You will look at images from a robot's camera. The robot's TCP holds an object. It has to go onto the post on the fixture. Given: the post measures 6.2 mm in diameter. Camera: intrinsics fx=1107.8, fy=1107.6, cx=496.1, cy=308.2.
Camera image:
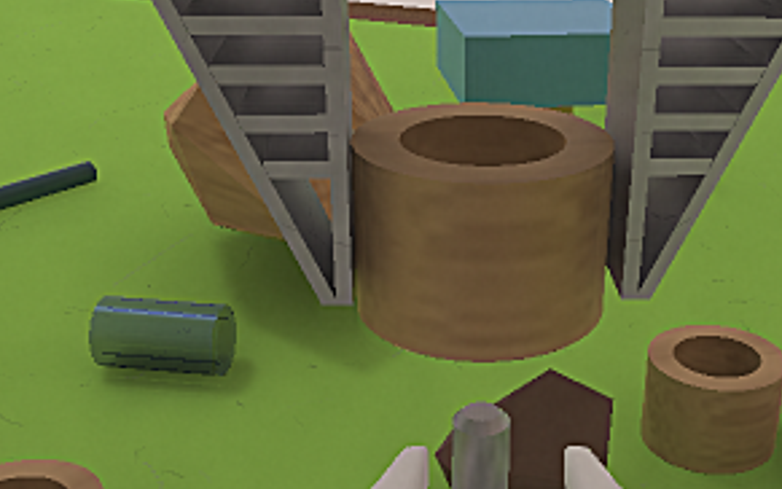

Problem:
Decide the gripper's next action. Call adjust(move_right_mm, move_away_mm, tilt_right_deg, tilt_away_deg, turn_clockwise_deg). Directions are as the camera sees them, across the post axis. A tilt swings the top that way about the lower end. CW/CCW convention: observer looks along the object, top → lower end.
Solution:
adjust(0.3, -2.4, 0, 0, 0)
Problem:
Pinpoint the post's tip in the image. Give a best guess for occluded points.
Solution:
(481, 411)
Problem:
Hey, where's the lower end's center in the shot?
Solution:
(480, 304)
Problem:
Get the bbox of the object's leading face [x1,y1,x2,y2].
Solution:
[357, 255, 601, 363]
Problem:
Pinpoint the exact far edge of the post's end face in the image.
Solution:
(481, 401)
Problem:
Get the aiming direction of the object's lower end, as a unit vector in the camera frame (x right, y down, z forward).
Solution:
[-0.02, 0.90, 0.44]
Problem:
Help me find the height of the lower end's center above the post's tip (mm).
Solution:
12 mm
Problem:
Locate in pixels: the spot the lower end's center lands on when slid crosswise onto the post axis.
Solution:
(483, 314)
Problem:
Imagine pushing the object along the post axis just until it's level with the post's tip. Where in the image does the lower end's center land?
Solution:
(478, 399)
